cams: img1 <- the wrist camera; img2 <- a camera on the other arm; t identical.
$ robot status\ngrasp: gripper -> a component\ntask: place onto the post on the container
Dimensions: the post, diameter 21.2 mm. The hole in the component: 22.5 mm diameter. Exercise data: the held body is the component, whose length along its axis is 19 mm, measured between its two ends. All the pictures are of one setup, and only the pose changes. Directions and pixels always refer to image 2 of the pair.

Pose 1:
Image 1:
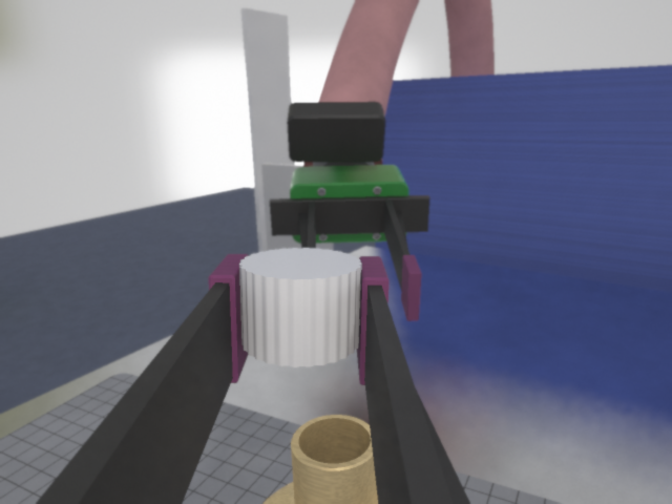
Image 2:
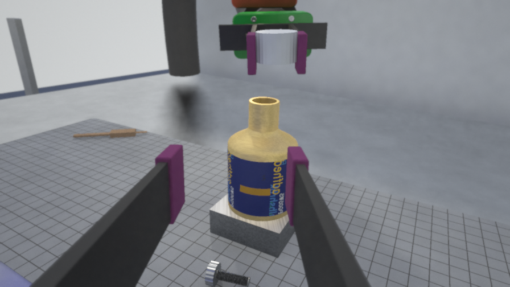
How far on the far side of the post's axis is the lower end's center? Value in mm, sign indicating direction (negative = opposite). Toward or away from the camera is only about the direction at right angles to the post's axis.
0
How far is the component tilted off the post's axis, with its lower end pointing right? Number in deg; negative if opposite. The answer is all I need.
+3
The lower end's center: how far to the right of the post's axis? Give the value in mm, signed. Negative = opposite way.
+7
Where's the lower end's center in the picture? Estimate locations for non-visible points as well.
[276, 61]
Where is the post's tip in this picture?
[264, 100]
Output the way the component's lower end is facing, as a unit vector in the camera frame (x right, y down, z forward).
[0.02, 0.91, 0.42]

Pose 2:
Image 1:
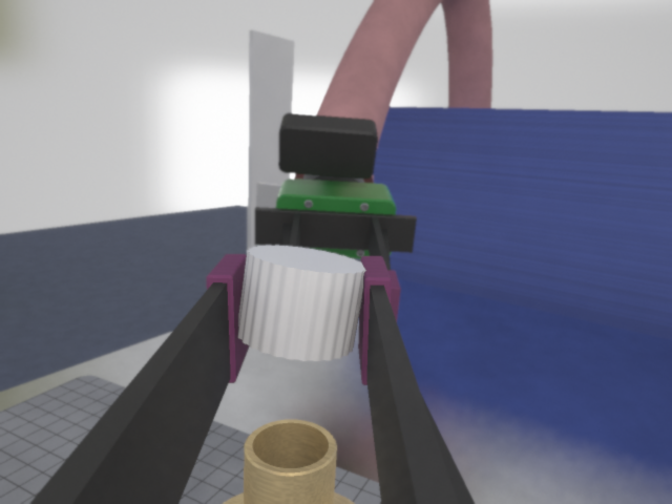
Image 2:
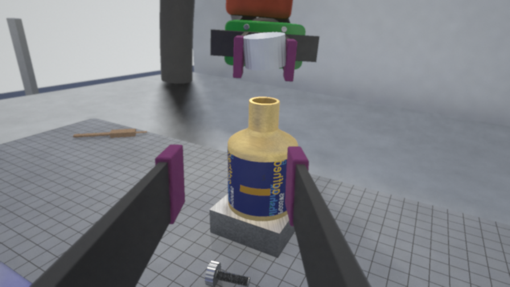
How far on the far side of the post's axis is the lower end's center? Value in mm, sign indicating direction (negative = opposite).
-4
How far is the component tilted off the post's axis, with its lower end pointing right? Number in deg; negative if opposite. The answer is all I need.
+6
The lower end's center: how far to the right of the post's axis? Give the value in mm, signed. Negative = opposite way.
0
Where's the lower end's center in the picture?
[265, 65]
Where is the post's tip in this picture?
[264, 100]
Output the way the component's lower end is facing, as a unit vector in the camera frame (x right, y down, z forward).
[0.08, 0.90, 0.44]

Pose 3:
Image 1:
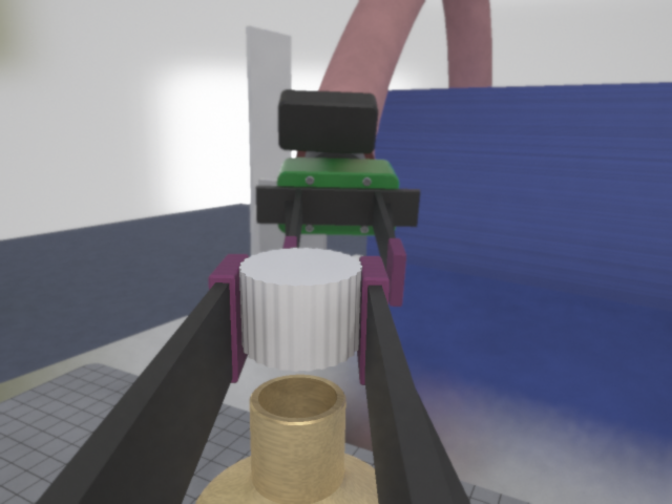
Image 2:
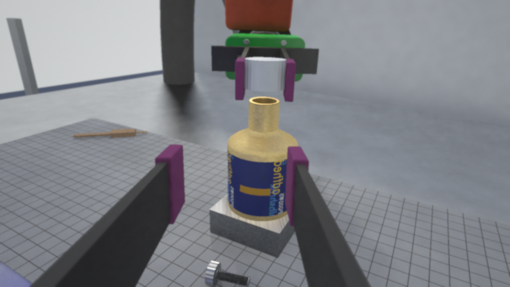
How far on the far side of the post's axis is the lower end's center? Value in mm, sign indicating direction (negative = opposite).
-6
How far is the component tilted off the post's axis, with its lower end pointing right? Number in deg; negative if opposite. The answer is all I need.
0
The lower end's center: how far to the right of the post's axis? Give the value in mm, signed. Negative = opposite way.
0
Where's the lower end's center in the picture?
[264, 88]
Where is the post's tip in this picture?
[264, 100]
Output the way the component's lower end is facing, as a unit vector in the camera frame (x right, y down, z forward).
[-0.03, 0.94, 0.34]
